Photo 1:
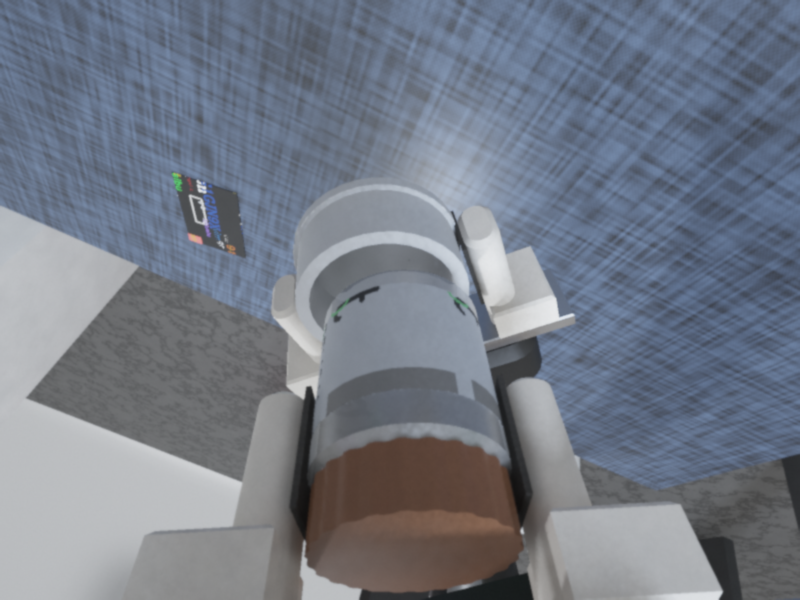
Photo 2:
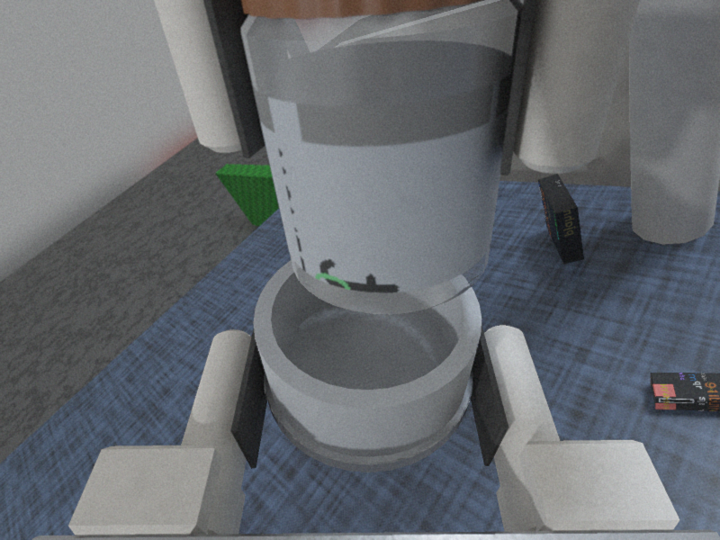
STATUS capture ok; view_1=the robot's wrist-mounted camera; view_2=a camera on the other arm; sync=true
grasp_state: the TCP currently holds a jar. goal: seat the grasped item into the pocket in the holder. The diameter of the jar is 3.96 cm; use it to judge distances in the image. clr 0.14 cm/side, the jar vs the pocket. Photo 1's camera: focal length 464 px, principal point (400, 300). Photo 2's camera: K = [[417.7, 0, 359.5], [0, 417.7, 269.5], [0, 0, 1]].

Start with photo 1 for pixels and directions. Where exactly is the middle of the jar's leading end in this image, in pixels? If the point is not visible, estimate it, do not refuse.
(401, 323)

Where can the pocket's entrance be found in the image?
(383, 301)

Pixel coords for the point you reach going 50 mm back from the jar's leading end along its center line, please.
(412, 516)

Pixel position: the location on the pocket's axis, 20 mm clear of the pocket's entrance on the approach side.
(390, 356)

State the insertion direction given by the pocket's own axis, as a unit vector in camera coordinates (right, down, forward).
[-0.11, -0.70, 0.70]

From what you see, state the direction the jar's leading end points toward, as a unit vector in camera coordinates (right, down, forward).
[-0.04, -0.67, 0.74]

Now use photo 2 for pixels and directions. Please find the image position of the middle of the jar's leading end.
(388, 254)

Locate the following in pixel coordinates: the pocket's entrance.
(366, 305)

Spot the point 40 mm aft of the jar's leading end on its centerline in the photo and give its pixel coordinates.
(379, 37)

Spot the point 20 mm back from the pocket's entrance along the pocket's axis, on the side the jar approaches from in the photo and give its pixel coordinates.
(365, 234)

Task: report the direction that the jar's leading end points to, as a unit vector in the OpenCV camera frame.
[0.08, 0.79, 0.61]

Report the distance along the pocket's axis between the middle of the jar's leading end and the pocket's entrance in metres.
0.0126 m

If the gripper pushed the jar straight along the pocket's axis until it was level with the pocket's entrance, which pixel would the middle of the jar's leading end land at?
(387, 297)

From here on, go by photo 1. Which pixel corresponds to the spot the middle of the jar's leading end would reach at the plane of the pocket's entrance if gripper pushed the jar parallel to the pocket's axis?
(395, 290)

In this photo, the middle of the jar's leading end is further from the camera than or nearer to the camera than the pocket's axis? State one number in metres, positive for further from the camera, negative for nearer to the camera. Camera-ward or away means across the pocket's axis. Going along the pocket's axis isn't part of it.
-0.0038

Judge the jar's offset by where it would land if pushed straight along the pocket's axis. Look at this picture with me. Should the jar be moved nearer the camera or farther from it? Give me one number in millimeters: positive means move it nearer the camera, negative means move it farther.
-3.8 mm

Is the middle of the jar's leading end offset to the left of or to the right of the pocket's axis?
right

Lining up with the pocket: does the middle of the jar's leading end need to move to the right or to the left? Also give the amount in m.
left, 0.0039 m

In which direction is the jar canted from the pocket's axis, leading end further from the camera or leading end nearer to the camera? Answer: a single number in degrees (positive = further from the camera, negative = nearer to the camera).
3

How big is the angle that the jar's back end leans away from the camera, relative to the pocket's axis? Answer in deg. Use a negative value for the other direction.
-3

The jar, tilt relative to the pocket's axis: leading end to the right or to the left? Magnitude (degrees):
right, 4°

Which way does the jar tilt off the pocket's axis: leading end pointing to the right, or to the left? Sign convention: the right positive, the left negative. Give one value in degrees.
4
